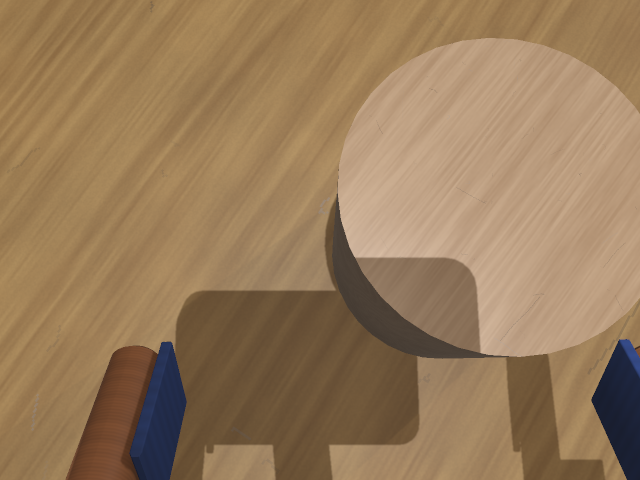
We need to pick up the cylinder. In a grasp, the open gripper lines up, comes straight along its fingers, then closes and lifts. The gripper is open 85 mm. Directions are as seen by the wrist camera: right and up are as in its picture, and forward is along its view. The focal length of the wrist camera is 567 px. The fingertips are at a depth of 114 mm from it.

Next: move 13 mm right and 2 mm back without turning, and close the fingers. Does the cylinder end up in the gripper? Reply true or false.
false

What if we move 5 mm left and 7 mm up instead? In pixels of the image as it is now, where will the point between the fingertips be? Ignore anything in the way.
(365, 335)

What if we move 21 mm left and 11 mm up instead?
(289, 314)
